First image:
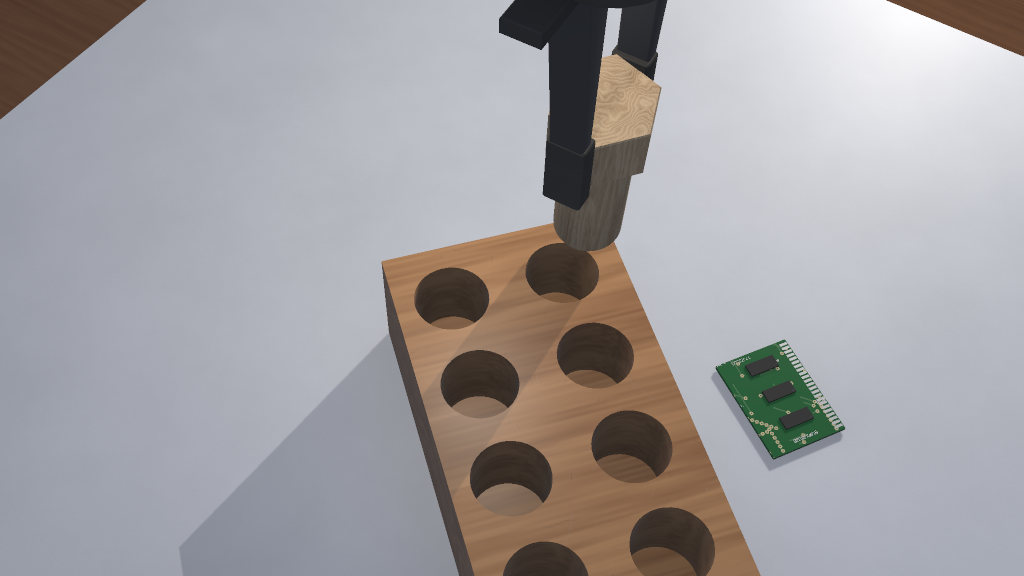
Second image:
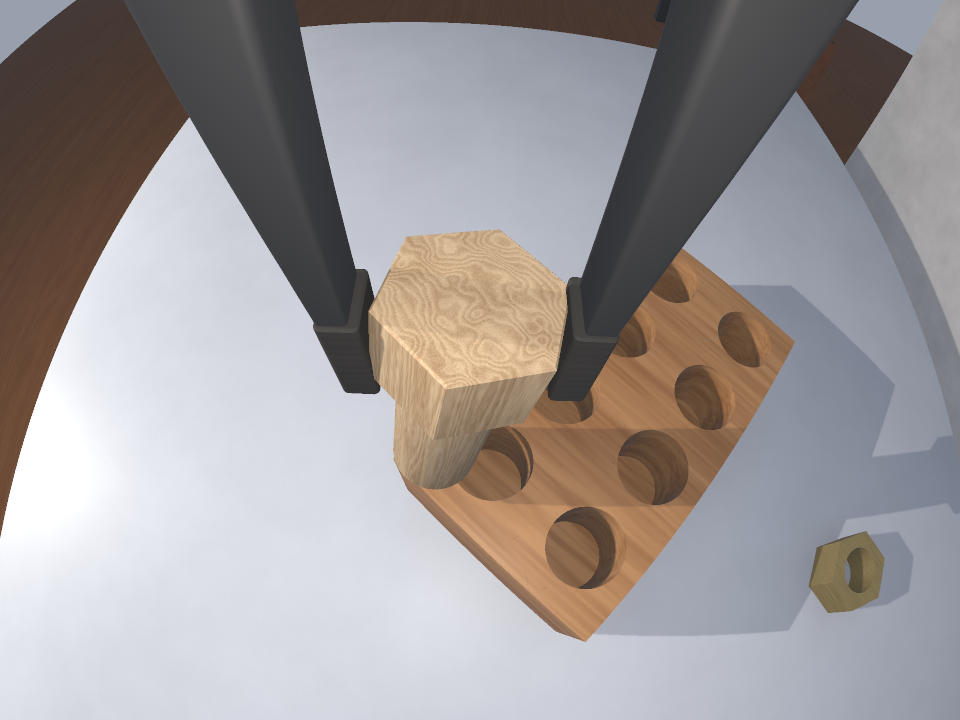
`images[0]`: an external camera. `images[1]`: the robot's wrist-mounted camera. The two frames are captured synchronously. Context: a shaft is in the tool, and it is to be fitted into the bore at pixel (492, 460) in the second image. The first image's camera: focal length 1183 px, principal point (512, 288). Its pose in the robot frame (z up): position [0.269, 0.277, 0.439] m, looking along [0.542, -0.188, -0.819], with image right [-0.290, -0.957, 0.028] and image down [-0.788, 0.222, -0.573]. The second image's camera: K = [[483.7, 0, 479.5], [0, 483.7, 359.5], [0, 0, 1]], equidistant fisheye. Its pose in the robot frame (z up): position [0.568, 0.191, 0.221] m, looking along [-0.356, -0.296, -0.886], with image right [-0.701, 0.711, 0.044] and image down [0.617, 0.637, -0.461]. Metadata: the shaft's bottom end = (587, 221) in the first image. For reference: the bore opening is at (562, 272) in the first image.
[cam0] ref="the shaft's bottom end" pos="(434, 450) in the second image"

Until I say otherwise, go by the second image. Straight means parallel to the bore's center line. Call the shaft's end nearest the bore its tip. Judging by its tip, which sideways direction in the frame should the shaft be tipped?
Right
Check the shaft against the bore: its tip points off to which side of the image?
Left
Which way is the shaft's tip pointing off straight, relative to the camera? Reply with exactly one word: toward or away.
toward
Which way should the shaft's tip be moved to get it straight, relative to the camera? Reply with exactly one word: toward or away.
away
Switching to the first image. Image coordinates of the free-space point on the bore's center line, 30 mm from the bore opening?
(567, 226)
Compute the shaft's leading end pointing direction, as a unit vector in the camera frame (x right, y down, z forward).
[-0.02, 0.45, 0.89]
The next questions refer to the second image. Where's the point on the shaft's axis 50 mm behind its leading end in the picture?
(453, 380)
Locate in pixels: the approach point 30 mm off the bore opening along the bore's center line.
(499, 433)
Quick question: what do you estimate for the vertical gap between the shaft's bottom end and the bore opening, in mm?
11.0 mm
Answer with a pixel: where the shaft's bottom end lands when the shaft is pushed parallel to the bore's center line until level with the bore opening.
(435, 458)
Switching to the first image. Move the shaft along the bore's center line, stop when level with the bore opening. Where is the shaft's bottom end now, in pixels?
(585, 237)
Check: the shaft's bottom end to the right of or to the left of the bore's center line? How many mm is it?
right, 7.6 mm
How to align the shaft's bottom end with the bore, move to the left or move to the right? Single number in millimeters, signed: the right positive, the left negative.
-7.6
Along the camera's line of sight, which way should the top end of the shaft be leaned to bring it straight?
Away from the camera
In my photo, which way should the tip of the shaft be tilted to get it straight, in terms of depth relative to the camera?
Toward the camera
